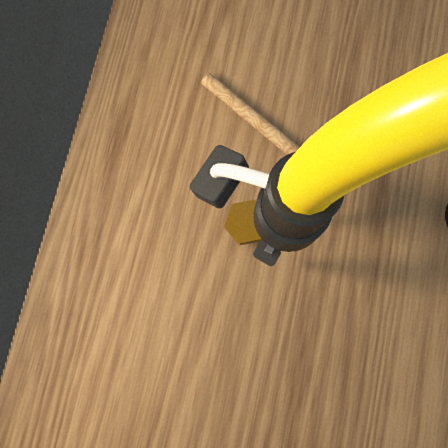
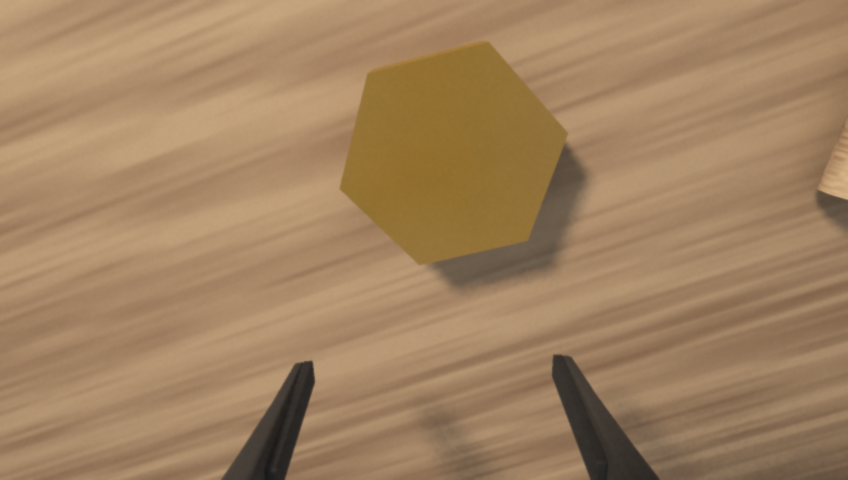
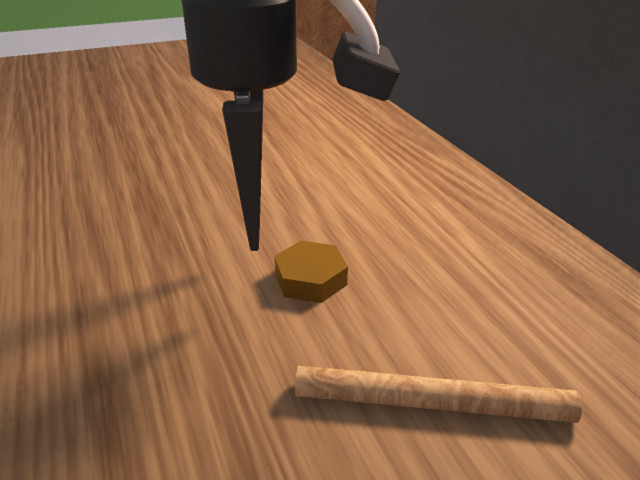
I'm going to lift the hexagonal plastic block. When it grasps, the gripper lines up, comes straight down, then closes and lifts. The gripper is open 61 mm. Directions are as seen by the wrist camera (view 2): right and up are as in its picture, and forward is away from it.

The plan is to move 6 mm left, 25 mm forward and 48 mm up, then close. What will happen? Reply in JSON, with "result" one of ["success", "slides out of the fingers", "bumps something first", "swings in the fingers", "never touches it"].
{"result": "bumps something first"}

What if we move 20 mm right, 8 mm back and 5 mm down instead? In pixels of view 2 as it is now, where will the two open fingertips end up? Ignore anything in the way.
(391, 400) and (644, 394)

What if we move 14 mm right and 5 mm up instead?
(370, 350) and (608, 344)

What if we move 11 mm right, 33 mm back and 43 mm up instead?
(338, 192) and (649, 183)

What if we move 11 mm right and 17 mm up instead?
(356, 303) and (593, 296)

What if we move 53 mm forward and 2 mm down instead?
(344, 341) and (517, 337)
